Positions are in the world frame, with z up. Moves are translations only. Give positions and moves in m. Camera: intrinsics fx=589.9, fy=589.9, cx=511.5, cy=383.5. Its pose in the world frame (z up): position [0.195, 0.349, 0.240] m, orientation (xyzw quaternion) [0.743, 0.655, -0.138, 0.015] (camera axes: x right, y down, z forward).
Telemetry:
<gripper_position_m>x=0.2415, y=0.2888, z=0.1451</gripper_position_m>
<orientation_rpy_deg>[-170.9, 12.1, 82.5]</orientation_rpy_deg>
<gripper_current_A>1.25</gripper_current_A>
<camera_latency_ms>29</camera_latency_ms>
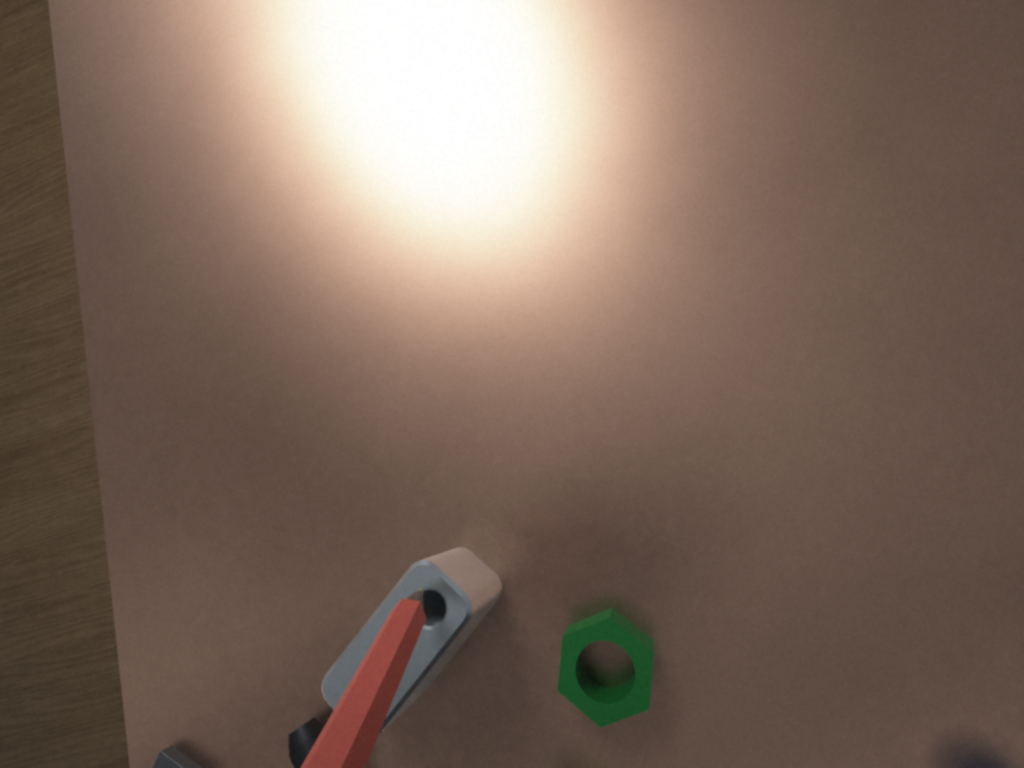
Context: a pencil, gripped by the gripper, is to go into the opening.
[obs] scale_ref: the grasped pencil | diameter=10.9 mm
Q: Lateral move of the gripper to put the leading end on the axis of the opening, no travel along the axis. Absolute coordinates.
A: x=0.2482, y=0.2898, z=0.1451
